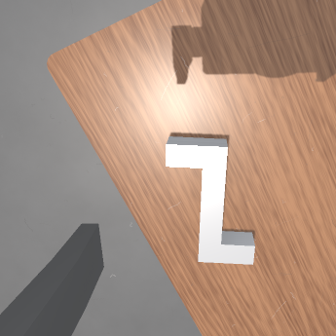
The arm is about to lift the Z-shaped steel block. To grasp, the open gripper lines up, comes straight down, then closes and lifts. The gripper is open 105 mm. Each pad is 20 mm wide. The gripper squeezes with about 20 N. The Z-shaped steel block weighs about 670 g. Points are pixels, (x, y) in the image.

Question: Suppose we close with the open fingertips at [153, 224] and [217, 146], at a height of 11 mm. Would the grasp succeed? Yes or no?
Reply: No
